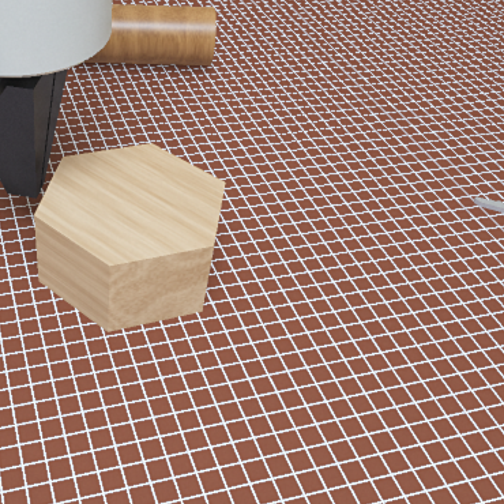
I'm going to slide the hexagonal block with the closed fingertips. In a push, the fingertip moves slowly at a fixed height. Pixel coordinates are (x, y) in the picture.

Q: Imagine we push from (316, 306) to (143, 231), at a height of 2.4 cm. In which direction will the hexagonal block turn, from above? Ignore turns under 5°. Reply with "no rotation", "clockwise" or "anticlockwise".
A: no rotation

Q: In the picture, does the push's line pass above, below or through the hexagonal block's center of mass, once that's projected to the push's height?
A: Through it

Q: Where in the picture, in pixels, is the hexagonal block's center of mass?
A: (130, 232)

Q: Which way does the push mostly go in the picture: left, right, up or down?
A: left
